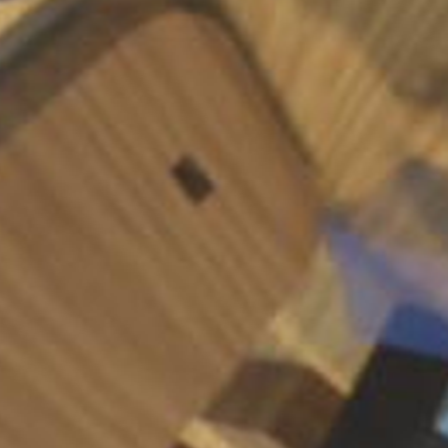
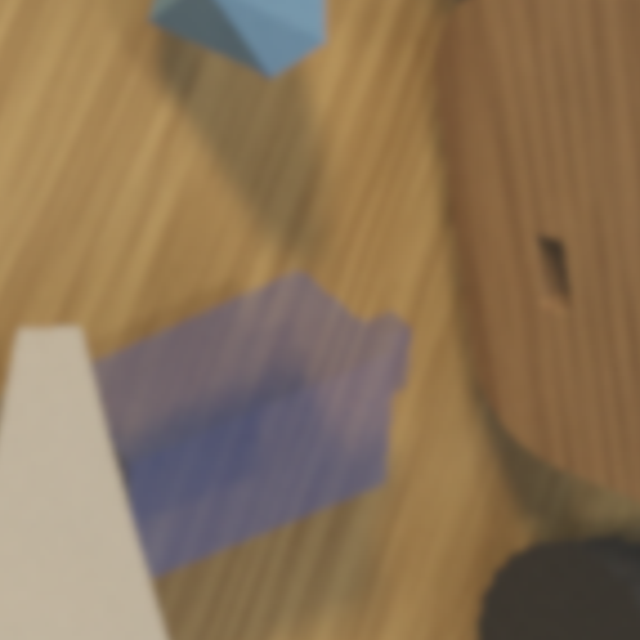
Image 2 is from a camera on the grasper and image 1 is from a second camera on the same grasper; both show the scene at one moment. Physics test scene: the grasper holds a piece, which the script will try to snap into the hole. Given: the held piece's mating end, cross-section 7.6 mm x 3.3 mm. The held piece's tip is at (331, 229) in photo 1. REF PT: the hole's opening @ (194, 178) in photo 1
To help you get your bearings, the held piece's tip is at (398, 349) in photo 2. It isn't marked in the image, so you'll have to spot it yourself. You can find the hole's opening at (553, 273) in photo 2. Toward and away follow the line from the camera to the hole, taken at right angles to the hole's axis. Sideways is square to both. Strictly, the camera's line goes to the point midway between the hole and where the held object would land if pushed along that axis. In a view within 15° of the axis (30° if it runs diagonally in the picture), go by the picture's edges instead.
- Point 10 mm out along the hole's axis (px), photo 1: (250, 199)
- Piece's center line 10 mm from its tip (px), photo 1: (400, 248)
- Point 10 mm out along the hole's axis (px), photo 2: (490, 304)
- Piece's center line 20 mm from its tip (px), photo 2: (229, 422)
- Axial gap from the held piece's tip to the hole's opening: 23.3 mm
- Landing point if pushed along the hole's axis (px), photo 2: (553, 273)
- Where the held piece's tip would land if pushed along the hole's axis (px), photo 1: (194, 179)
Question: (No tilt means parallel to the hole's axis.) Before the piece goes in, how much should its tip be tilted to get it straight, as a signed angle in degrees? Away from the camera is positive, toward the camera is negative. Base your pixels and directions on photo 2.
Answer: +4°
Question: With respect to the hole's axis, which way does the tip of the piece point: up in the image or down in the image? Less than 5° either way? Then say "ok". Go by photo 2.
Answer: ok
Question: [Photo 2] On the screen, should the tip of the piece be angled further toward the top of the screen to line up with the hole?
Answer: Yes
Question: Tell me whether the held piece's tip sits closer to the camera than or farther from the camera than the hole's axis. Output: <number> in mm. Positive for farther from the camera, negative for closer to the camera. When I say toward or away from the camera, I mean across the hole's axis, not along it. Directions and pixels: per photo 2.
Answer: -0.1
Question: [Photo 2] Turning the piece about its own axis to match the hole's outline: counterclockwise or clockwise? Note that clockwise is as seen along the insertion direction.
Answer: Counterclockwise
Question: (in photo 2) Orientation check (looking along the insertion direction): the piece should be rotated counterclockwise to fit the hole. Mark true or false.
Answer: True
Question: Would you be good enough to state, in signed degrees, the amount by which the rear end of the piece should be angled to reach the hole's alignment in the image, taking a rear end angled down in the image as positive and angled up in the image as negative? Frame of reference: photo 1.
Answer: +4°
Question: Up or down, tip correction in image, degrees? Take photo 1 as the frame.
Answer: Up 4°
